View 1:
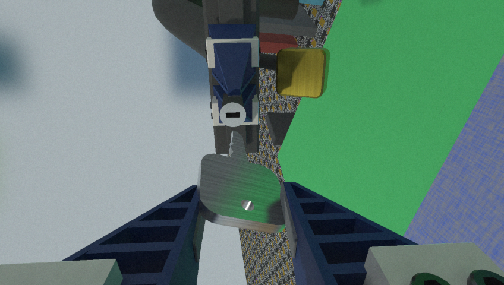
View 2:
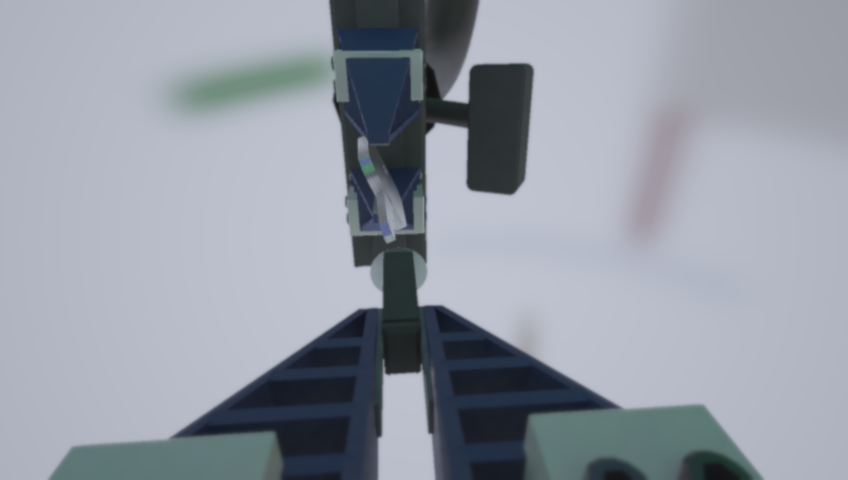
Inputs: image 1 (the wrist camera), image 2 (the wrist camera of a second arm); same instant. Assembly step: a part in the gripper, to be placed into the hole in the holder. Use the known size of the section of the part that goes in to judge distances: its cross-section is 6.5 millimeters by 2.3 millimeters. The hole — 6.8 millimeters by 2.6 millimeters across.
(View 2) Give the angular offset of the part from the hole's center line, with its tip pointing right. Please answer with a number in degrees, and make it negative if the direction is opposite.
4
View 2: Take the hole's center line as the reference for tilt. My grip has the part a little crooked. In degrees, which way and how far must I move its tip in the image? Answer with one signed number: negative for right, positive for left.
4°
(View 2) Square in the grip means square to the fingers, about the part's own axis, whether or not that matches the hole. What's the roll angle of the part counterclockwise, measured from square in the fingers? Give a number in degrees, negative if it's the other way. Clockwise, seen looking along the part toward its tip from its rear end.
-23
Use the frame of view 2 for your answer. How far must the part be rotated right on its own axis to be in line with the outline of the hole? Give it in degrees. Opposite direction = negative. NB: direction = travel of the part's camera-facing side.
23
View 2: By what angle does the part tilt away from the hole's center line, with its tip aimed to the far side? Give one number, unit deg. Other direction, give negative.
4
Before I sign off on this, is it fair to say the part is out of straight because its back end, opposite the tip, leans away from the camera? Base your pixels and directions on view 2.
No
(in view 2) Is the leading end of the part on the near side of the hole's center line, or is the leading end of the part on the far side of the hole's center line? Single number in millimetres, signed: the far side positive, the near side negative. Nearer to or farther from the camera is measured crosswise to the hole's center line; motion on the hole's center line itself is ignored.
-0.2
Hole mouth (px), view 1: (232, 115)
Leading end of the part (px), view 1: (233, 133)
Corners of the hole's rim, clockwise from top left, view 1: (225, 112), (240, 112), (240, 117), (225, 117)
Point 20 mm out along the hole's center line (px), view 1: (232, 133)
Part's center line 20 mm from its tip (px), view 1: (237, 160)
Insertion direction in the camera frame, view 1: [-0.08, -0.46, 0.88]
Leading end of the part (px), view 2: (389, 238)
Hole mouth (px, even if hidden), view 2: (398, 272)
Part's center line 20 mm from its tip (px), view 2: (384, 202)
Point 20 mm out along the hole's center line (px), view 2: (397, 231)
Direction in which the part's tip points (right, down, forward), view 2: [0.15, 0.51, -0.84]
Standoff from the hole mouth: 15.8 mm
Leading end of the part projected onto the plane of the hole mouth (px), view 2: (389, 272)
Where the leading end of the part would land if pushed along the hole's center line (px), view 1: (233, 118)
